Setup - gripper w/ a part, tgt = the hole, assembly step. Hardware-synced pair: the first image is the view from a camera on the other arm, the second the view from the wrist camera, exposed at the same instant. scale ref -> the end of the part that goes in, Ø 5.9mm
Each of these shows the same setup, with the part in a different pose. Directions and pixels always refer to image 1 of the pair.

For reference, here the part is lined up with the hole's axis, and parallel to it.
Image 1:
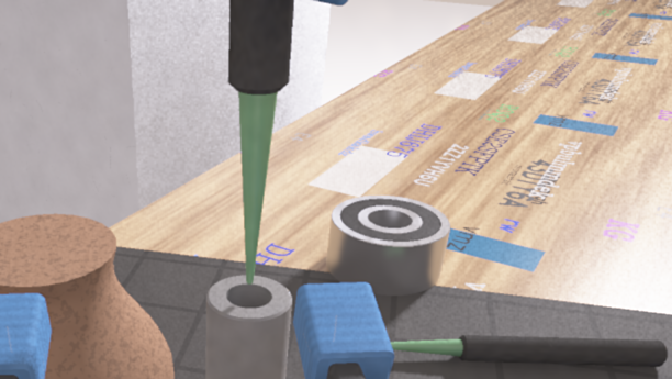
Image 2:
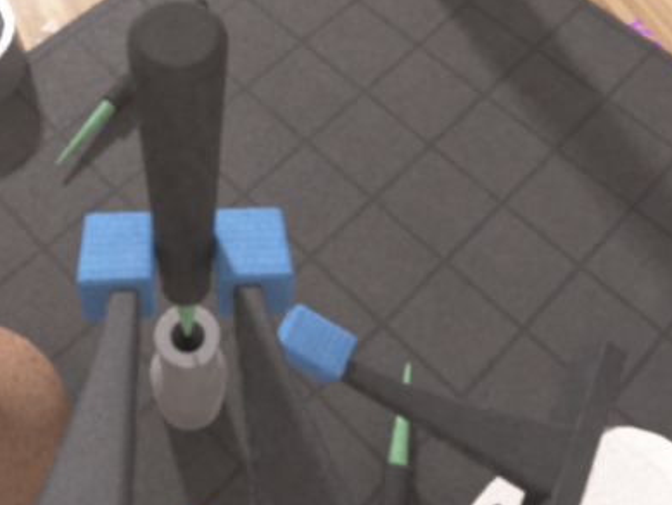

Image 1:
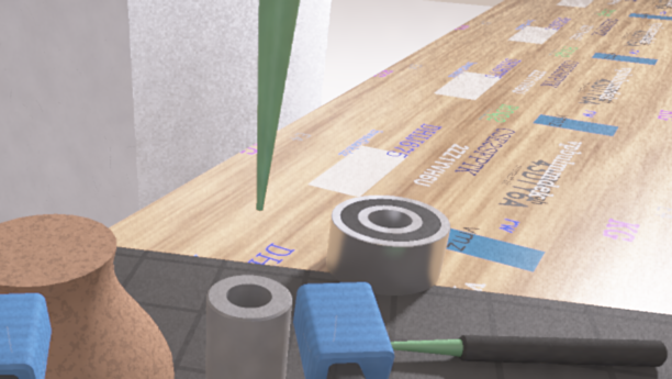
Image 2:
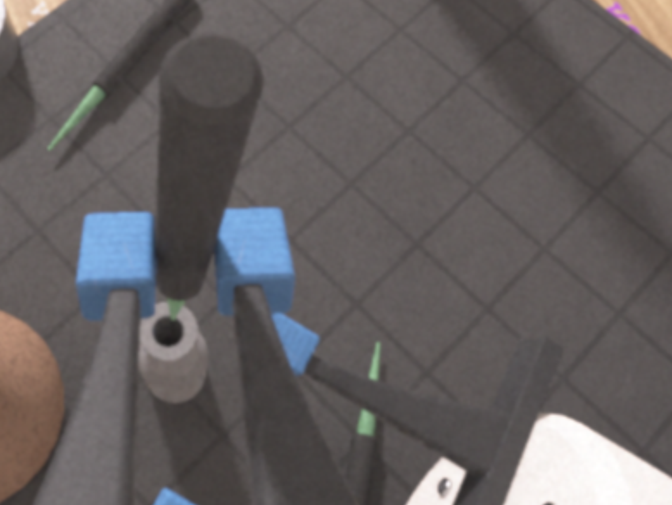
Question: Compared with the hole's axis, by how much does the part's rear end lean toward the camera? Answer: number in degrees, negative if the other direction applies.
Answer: +2.5
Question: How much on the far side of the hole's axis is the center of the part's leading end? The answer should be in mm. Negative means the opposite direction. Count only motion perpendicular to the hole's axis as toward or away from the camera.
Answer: -1.3
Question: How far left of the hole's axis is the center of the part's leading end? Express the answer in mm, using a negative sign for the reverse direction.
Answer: -1.1

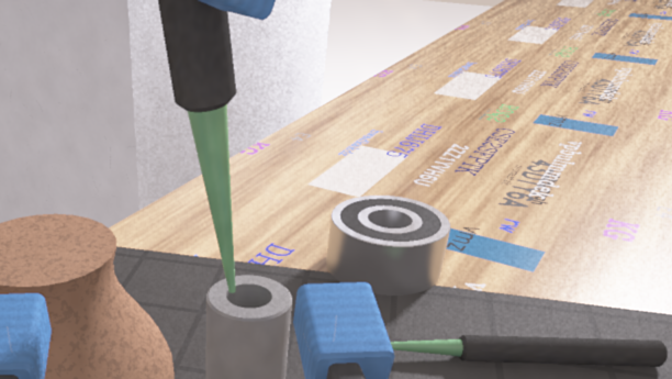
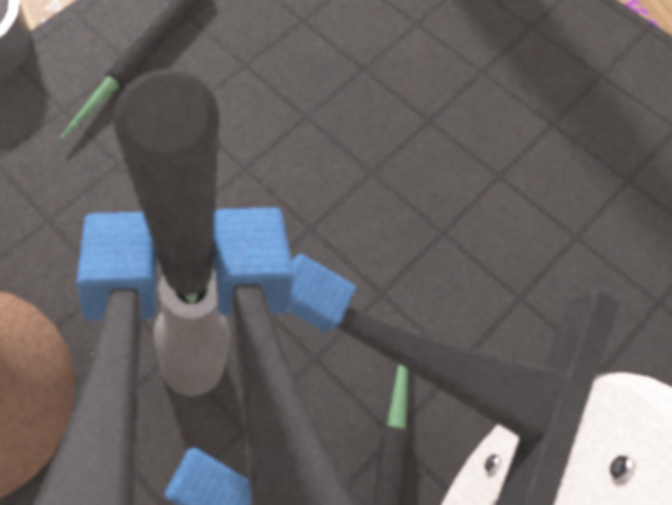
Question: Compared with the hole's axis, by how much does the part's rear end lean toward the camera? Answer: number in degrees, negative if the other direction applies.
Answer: +4.2
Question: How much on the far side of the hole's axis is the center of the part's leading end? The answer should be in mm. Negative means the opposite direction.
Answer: -2.4
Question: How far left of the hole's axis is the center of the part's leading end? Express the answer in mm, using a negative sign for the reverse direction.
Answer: +2.9

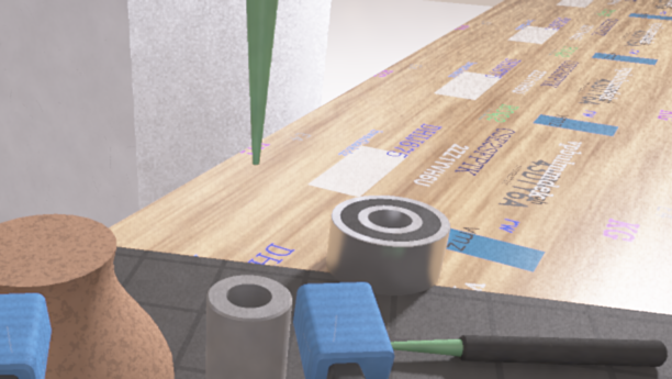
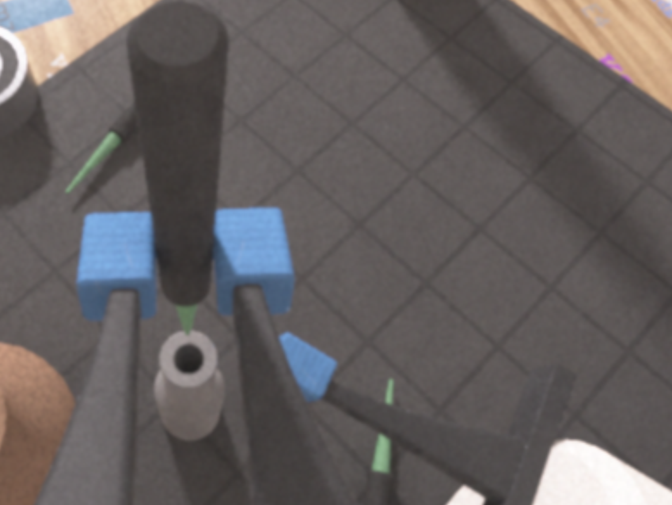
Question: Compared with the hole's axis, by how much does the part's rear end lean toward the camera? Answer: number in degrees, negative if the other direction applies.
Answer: +0.2
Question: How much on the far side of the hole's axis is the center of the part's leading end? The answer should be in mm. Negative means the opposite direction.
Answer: +0.3
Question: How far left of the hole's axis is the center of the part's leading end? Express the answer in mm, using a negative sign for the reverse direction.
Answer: -0.2

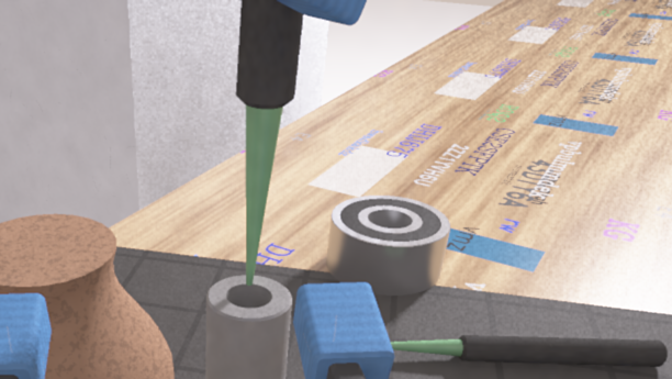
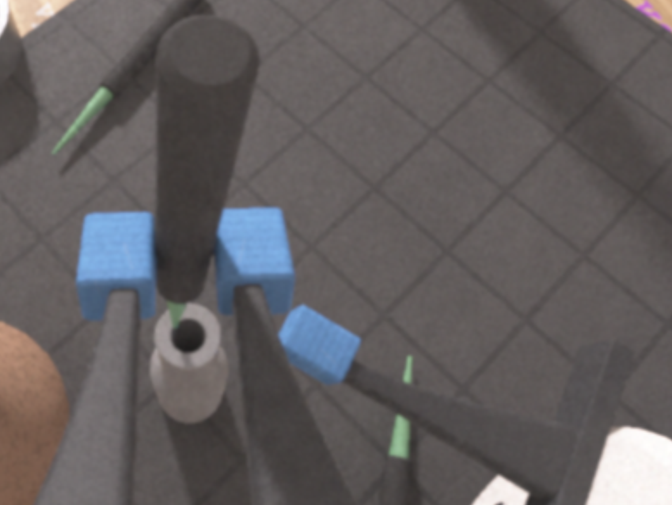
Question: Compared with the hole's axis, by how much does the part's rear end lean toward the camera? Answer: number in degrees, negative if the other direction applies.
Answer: +2.6
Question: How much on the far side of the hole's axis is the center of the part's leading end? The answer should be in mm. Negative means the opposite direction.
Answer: +3.8

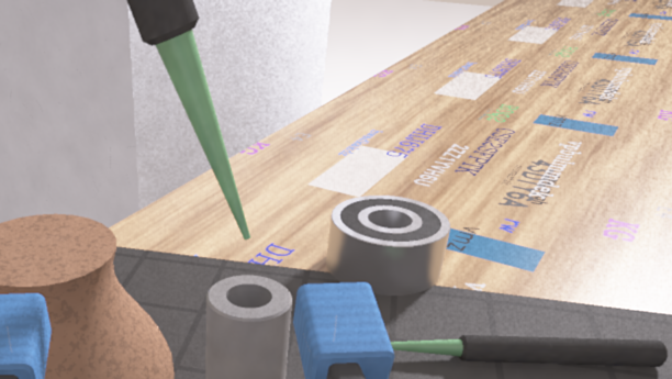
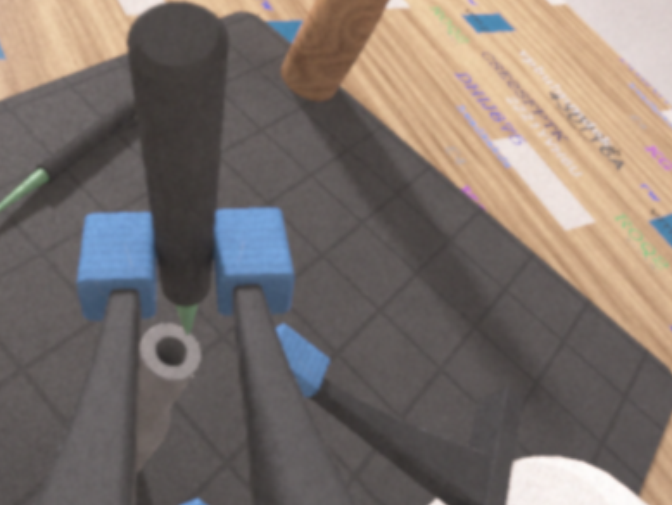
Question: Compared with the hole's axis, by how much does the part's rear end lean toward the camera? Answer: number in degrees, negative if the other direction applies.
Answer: -6.0
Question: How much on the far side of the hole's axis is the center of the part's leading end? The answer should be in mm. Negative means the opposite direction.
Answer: -1.0
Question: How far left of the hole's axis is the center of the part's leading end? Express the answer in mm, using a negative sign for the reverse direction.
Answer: +0.7
